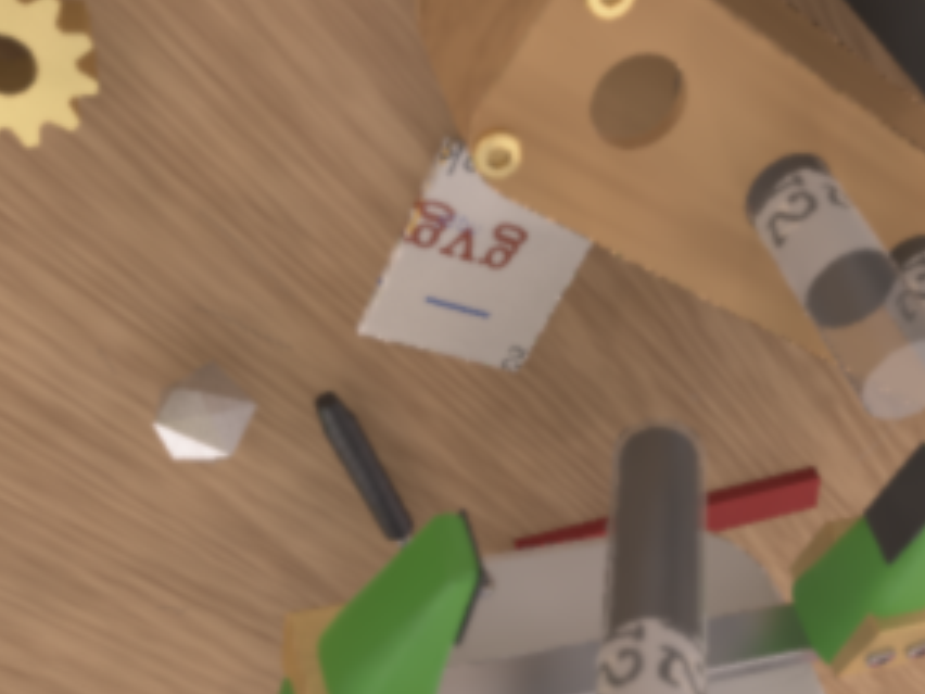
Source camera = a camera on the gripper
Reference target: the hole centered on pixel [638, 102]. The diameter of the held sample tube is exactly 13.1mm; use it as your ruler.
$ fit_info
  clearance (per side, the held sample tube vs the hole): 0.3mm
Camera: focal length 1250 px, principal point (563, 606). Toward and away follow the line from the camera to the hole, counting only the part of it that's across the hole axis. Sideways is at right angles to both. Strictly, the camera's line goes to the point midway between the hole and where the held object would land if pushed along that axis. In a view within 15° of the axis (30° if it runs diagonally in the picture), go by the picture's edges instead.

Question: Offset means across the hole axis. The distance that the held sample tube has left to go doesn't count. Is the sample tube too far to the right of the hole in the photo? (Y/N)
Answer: N

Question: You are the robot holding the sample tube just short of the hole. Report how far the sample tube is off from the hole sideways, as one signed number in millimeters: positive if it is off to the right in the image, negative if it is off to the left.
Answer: -19 mm

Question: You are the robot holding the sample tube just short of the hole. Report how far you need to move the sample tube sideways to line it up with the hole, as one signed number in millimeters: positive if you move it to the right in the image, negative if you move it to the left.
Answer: +19 mm

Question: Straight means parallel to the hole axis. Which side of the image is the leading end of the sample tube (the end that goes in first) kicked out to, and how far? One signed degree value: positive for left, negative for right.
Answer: -16°

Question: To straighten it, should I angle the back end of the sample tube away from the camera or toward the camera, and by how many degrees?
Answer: Away from the camera, 12 degrees

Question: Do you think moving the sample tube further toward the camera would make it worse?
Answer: No
